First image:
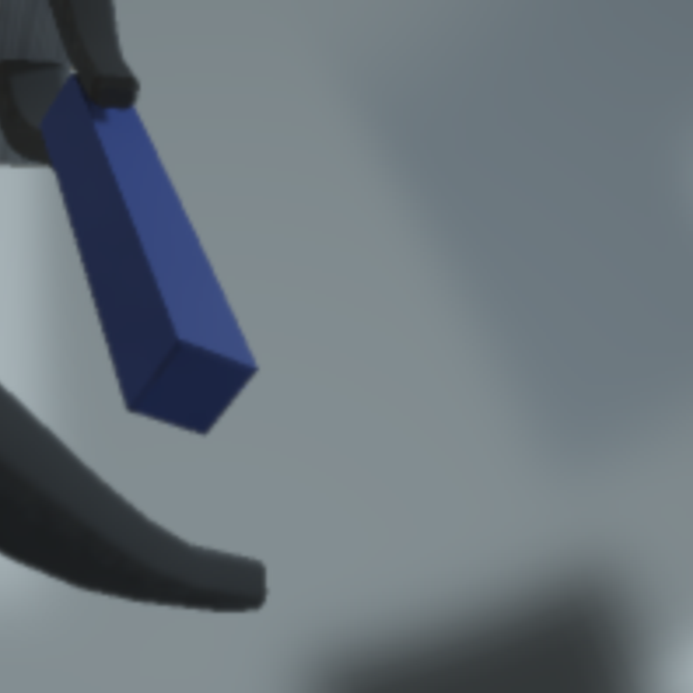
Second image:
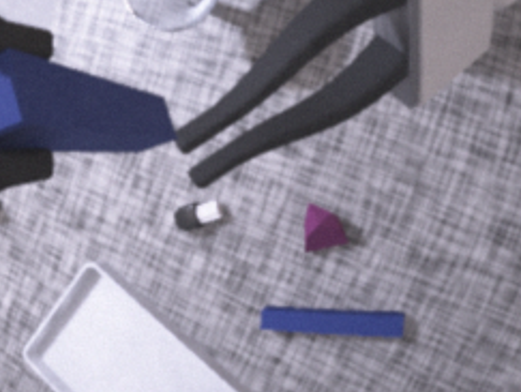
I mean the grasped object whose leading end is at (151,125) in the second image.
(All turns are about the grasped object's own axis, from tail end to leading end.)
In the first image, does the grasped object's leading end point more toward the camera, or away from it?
Toward
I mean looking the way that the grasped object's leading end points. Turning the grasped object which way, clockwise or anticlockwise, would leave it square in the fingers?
Clockwise
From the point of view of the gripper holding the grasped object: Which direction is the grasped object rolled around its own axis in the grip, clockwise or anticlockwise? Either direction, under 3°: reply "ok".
Anticlockwise
